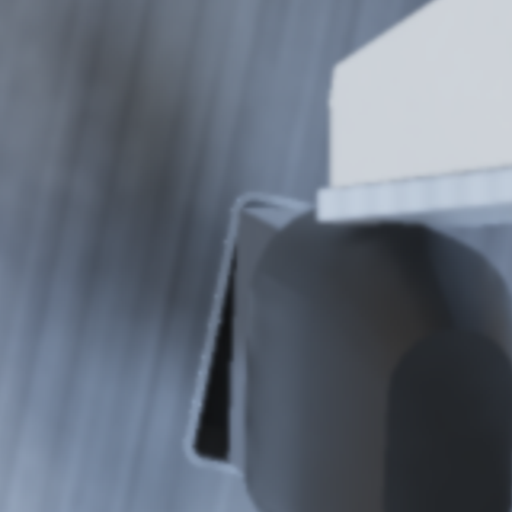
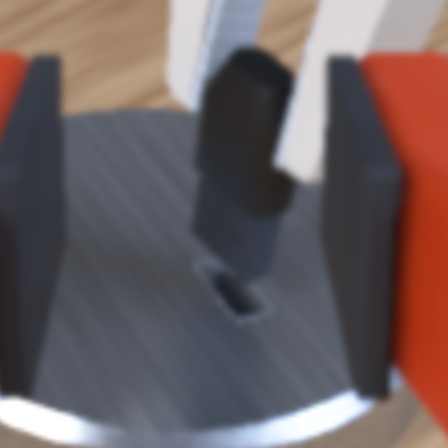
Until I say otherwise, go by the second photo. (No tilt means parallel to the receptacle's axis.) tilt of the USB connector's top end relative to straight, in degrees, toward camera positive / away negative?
+5°
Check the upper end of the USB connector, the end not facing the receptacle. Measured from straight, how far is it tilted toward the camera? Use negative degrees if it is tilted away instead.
5°
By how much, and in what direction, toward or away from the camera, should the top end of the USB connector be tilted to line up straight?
5° away from the camera
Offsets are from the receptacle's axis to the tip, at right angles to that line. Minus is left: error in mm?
-1 mm
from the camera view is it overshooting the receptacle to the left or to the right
to the left
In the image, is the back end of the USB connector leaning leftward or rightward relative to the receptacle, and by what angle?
Rightward, 3°
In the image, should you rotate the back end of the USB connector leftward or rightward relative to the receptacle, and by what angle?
Leftward, 3°
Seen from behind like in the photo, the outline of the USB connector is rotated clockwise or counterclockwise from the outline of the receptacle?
counterclockwise
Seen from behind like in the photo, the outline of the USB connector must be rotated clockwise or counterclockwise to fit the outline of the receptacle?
clockwise
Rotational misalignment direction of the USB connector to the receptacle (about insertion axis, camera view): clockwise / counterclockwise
counterclockwise
